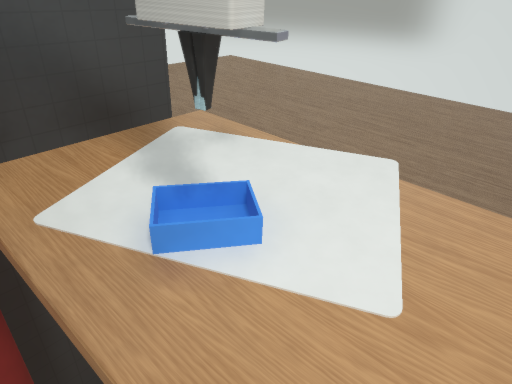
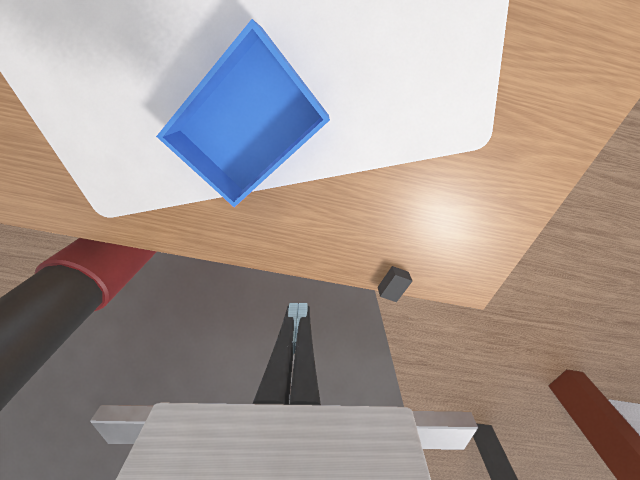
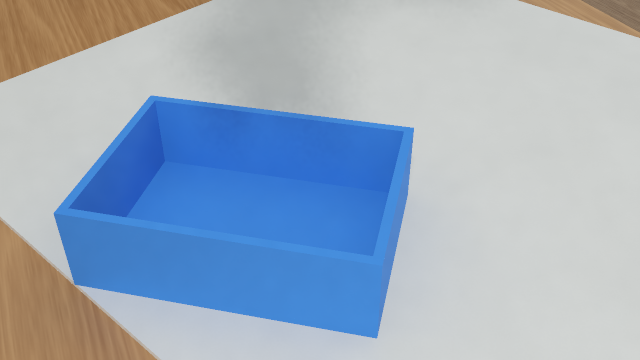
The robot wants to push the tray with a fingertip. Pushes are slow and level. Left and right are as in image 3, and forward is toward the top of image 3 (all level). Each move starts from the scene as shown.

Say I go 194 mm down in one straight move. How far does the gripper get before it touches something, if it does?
About 182 mm

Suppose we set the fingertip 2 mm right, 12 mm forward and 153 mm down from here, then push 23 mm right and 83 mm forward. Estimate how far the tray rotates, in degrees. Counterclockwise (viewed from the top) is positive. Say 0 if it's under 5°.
0

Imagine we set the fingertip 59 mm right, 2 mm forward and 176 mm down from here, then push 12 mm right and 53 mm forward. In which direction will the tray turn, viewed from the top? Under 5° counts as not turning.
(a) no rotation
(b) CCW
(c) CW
b

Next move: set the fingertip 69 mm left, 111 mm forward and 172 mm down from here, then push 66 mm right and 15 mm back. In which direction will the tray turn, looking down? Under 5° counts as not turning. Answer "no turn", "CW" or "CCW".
no turn
